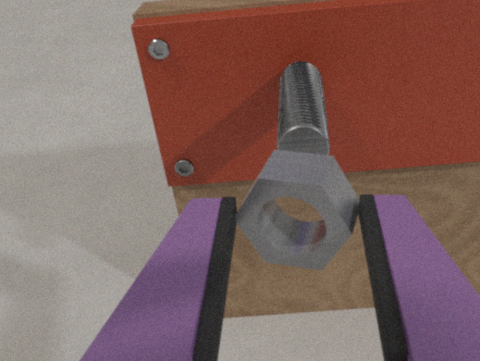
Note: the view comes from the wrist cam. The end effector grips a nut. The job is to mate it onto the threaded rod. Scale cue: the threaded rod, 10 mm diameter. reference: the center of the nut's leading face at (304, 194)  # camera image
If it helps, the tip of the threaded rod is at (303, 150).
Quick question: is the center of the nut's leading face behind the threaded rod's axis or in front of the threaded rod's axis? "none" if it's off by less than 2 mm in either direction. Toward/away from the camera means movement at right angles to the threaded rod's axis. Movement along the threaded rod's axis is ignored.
none
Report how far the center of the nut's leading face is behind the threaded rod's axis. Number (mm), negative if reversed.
0.0
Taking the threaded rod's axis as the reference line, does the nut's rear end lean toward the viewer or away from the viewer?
away
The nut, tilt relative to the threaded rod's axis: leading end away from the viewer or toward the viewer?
toward
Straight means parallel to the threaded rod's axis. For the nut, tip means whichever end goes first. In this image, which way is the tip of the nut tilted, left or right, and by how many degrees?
Right, 14.7 degrees
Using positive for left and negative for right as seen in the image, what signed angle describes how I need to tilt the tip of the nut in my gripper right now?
14.7°
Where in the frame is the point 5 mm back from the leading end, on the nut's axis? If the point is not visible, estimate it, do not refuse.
(297, 213)
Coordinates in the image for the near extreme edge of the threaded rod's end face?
(302, 125)
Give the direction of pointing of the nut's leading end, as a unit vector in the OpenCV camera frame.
[0.24, -0.62, 0.74]
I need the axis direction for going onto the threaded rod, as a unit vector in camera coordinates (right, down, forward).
[-0.01, -0.56, 0.83]
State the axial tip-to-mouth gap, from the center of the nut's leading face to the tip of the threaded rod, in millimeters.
16.8
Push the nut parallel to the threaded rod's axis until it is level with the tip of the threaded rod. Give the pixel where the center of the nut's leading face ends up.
(303, 150)
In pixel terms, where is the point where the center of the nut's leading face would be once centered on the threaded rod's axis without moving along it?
(304, 194)
